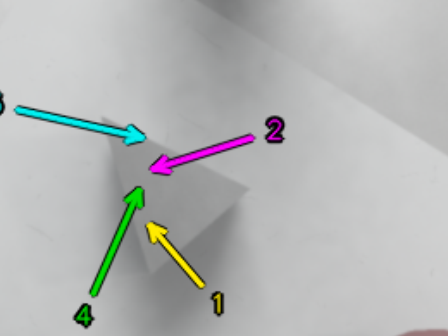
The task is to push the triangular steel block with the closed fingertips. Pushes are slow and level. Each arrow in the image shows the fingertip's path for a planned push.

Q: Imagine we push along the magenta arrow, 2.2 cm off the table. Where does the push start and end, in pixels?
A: From (251, 138) to (153, 168)

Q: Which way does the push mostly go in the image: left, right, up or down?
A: left

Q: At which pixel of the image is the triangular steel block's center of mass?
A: (167, 196)

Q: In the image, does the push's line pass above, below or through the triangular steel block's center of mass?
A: Above it

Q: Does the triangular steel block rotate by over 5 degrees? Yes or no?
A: Yes
